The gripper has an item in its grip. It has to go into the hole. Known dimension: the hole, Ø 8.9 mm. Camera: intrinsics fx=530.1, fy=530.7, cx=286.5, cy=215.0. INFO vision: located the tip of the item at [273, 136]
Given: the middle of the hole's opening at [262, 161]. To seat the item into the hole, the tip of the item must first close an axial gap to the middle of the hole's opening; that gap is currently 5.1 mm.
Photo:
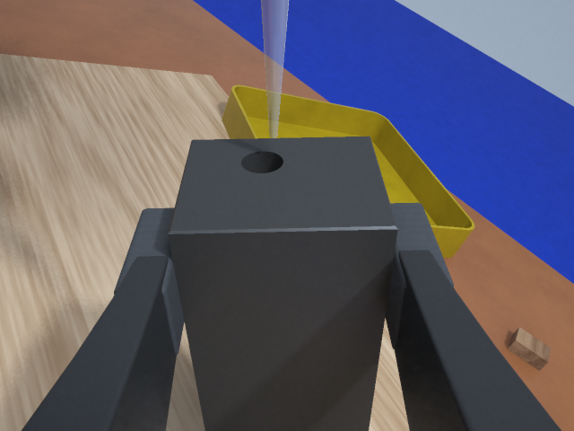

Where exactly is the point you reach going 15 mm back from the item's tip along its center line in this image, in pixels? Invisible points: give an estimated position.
[274, 68]

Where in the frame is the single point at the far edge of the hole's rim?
[262, 151]

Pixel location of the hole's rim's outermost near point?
[262, 173]

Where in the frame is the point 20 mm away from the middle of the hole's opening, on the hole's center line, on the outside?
[258, 70]

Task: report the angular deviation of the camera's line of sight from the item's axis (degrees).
58.4

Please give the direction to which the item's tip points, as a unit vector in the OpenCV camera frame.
[-0.03, 0.77, 0.64]

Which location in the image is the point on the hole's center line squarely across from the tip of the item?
[261, 140]

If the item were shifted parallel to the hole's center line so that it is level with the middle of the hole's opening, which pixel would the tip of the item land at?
[274, 157]

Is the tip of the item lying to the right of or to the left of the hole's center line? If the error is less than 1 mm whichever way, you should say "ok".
Right

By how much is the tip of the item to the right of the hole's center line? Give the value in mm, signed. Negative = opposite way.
2.5

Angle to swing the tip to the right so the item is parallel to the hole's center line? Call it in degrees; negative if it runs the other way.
2.1

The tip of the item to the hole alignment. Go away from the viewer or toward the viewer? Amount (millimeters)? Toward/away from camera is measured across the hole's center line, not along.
1.6 mm toward

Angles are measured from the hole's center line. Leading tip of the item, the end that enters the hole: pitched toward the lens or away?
Away

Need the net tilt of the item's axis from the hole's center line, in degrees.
3.7
